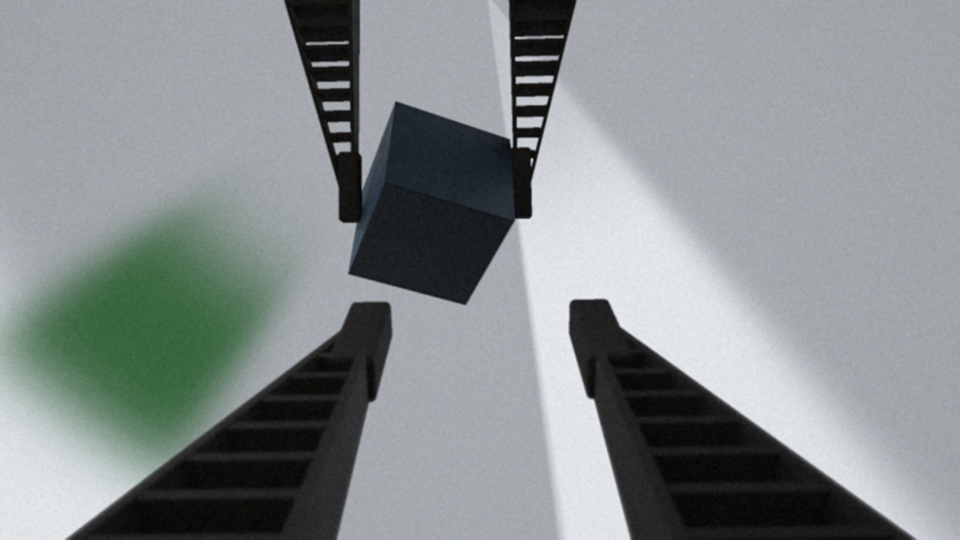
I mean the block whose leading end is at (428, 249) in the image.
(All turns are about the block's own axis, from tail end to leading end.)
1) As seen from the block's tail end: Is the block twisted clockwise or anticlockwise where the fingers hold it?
Anticlockwise
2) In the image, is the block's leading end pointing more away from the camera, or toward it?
Toward
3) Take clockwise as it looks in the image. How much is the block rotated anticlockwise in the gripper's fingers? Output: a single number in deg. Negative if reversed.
-23
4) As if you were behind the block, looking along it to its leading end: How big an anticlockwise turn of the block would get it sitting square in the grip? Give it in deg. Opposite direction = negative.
-23
